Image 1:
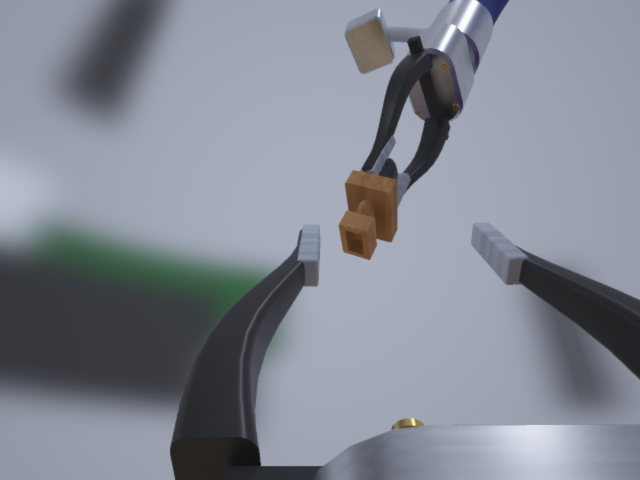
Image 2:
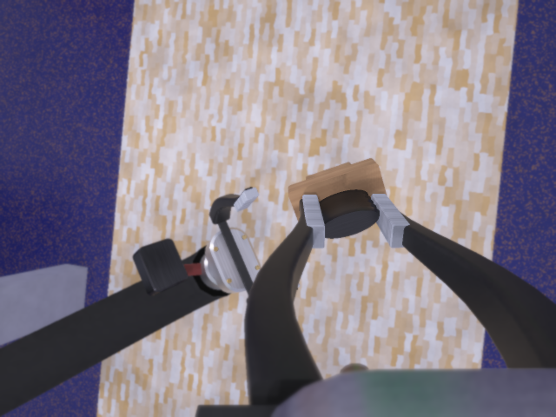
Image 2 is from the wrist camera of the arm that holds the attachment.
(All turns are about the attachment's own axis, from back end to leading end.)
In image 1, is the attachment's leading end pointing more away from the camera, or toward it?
Toward

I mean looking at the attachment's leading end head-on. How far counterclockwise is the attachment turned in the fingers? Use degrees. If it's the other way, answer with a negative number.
-19
